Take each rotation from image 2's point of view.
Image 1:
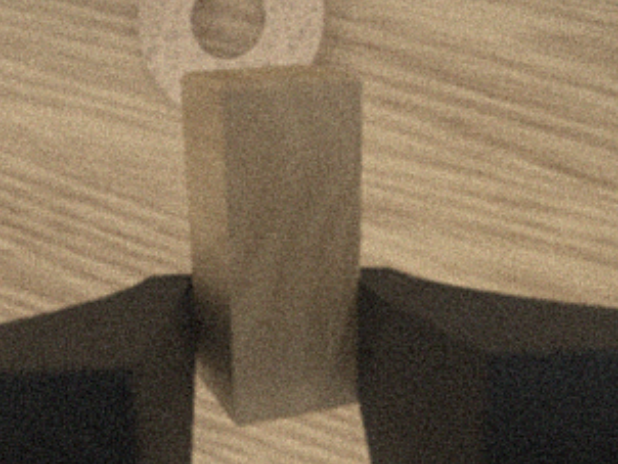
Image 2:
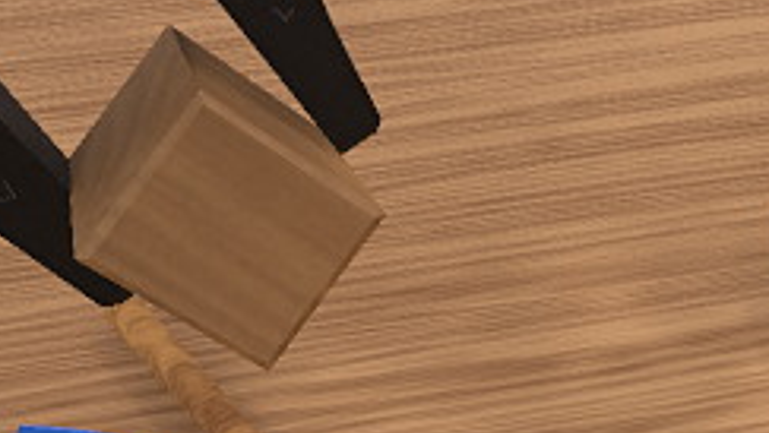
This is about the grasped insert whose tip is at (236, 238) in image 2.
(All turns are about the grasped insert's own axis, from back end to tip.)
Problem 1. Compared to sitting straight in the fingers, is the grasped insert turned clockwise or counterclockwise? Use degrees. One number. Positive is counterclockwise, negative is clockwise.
18
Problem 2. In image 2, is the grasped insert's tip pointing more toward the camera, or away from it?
toward
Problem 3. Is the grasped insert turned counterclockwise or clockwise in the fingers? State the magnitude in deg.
18° counterclockwise
